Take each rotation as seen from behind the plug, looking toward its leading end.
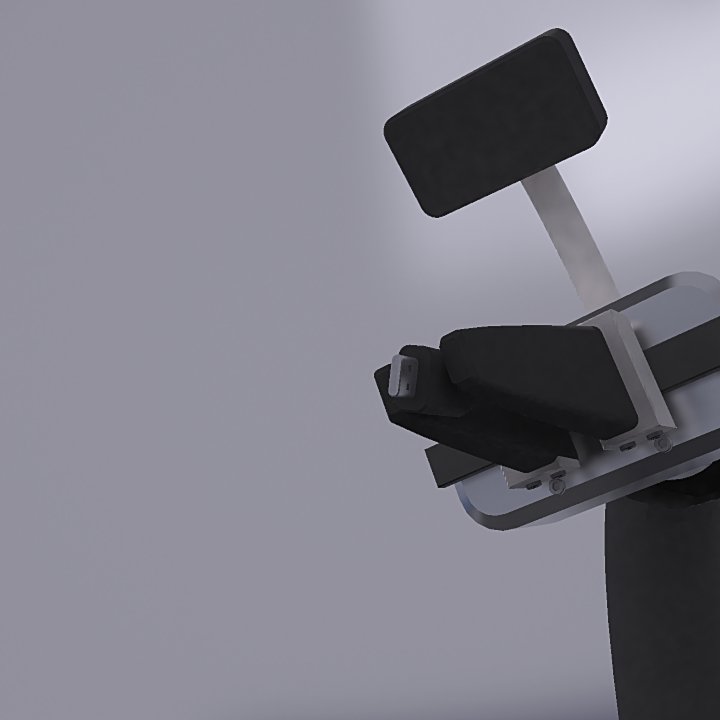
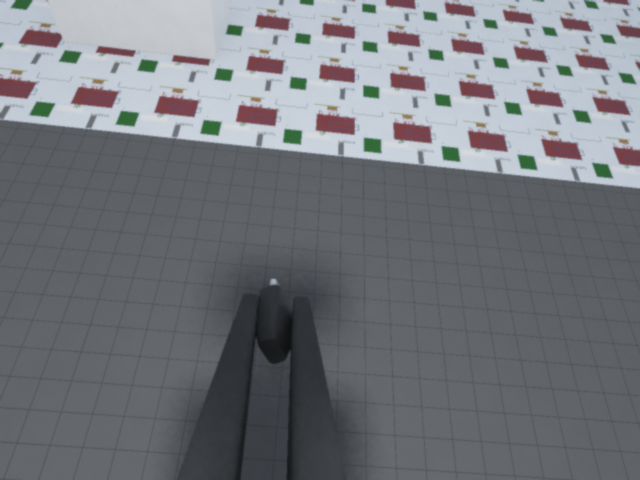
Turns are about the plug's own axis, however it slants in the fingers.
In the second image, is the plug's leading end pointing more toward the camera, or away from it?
away
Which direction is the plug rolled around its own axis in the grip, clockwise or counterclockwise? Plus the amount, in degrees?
29° counterclockwise
